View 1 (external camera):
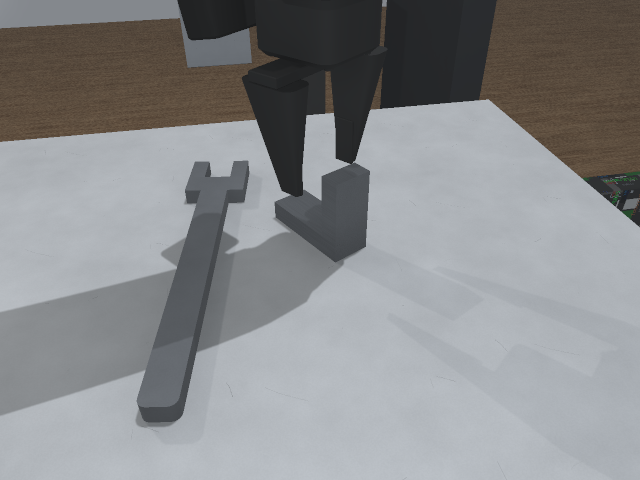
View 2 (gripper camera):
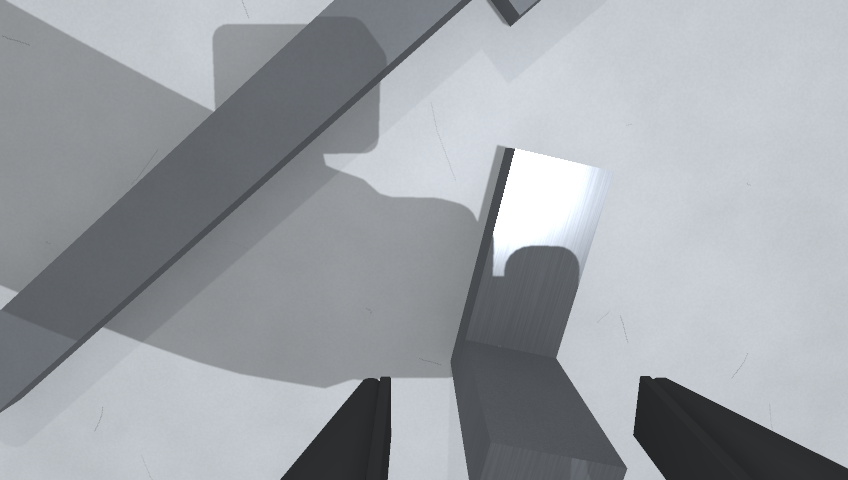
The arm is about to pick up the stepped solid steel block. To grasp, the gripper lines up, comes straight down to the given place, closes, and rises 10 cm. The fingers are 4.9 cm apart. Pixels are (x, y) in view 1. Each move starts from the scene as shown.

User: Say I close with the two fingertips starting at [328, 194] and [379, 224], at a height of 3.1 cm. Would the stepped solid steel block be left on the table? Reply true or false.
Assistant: false

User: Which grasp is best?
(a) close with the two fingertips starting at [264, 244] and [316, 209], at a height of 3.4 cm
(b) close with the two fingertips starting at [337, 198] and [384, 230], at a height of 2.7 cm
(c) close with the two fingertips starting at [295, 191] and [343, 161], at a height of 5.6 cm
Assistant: (b)

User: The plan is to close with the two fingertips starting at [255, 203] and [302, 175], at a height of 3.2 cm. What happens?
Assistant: The fingers miss it, and close on air.
